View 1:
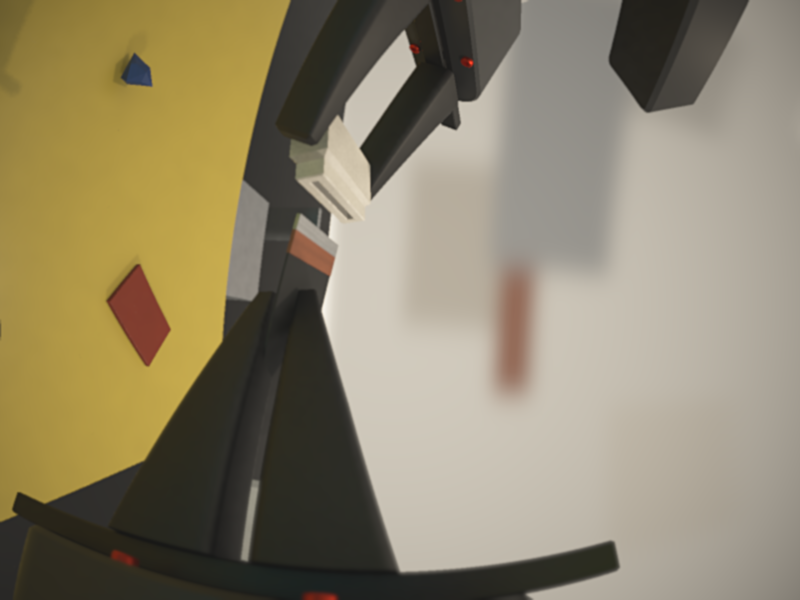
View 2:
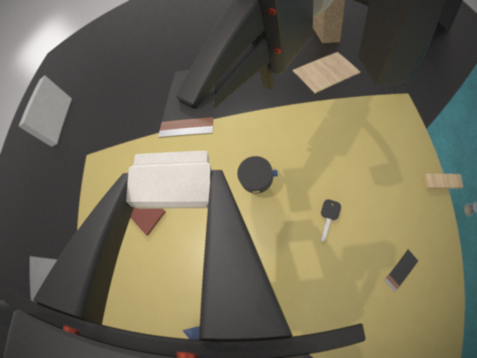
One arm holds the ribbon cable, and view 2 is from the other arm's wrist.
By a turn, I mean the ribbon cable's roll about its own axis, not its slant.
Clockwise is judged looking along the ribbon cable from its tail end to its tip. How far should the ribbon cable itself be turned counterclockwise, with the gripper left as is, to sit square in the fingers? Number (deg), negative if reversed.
-11.4
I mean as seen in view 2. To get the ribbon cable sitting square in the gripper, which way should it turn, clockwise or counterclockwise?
counterclockwise
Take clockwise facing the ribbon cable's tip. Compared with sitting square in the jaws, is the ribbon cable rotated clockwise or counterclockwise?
clockwise
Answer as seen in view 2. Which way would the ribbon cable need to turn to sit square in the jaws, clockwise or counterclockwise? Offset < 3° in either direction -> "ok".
counterclockwise
